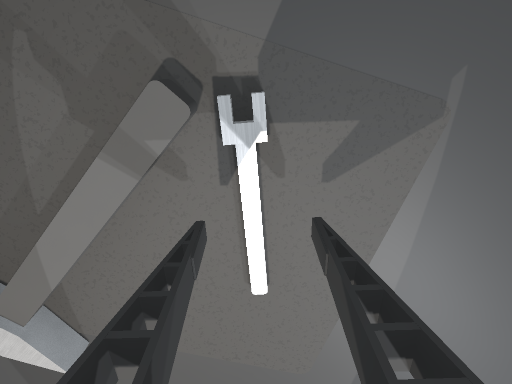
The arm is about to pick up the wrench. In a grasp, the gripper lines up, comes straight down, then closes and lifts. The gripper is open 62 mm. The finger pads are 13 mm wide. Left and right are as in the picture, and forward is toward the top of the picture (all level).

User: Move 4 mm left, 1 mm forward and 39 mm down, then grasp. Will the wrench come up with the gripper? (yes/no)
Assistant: yes
